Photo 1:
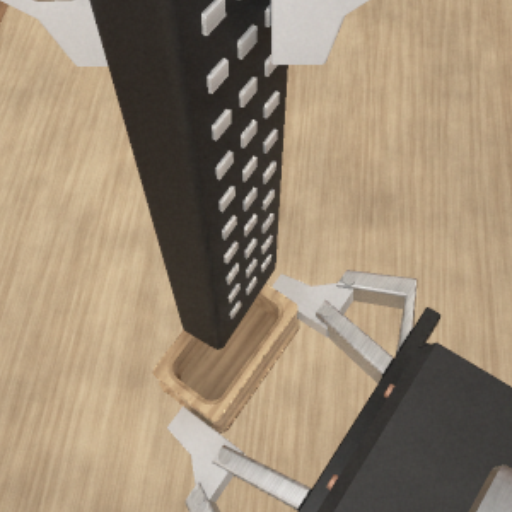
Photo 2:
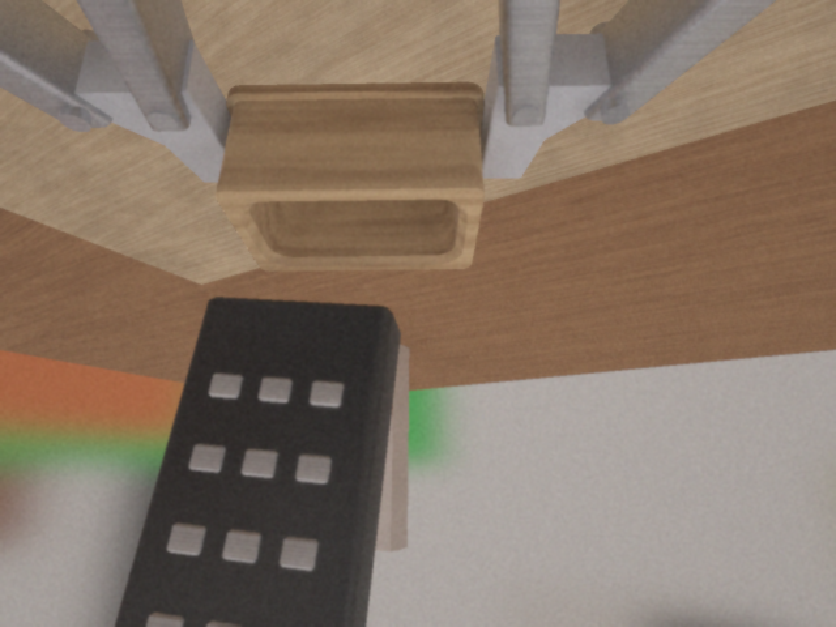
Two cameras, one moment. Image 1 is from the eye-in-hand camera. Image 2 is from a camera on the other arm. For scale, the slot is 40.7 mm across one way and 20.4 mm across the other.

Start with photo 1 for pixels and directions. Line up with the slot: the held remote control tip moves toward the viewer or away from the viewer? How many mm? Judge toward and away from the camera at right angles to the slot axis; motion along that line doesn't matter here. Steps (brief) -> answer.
Photo 1: leading end at (230, 296), slot at (226, 338)
Photo 2: leading end at (309, 314), slot at (358, 236)
Let g be the gap along the axis, d the offset away from photo 1's camera, and s the offset to the right in photo 1
s ≈ 4.8 mm
In photo 1 it looks 12.8 mm out along the axis: 0.24 g + 0.97 d - 0.04 s = 12.8
In photo 2 it looks 16.0 mm out along the axis: 0.83 g + 0.48 d - 0.28 s = 16.0
Solving: g = 15.3 mm, d = 9.6 mm
Answer: Toward, 9.6 mm
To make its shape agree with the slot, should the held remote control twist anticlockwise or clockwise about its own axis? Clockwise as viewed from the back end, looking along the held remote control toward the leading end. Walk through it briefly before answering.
Across its leading end, its midline runs from (212, 286) to (248, 306)
Matched to the slot, that would run from (213, 284) to (247, 307)
So it's rolled about 5° anticlockwise
Answer: Clockwise
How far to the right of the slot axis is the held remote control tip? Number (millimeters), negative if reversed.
+4.8
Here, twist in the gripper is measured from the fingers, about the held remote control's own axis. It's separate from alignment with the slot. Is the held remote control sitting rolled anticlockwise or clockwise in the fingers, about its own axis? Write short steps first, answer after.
Across its leading end, its midline runs from (212, 286) to (248, 306)
Square in the fingers, that would run from (209, 295) to (251, 296)
So it's rolled about 30° clockwise
Answer: Clockwise
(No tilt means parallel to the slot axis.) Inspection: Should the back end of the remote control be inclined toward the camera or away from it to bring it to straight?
The back end should be inclined 6° toward the camera.
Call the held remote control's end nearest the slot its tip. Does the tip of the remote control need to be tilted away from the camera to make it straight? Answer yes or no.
yes
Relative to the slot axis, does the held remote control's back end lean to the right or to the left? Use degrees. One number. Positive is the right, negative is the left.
+3
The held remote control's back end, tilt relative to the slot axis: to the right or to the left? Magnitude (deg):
Right, 3°
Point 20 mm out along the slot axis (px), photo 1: (222, 323)
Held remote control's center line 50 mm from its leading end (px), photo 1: (223, 217)
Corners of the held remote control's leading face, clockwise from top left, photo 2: (211, 296), (387, 305), (398, 331), (243, 322)
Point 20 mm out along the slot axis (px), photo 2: (353, 327)
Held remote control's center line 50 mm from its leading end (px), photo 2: (251, 604)
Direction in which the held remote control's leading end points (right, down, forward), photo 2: [0.10, -0.93, 0.37]
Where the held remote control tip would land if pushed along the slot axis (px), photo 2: (315, 248)
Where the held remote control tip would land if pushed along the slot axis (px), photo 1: (233, 309)
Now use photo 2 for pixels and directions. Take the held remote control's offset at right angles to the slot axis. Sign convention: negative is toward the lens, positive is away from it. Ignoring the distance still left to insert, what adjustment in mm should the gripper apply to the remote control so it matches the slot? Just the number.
-6.3
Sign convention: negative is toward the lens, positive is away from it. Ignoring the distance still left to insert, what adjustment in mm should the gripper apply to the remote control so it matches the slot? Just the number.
-6.3
